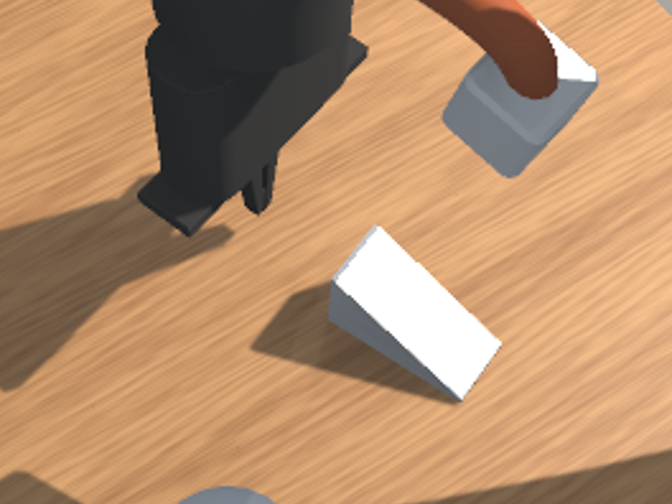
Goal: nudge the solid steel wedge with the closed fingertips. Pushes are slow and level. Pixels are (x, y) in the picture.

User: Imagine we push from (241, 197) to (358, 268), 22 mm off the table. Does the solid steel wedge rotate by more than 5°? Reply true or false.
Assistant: false
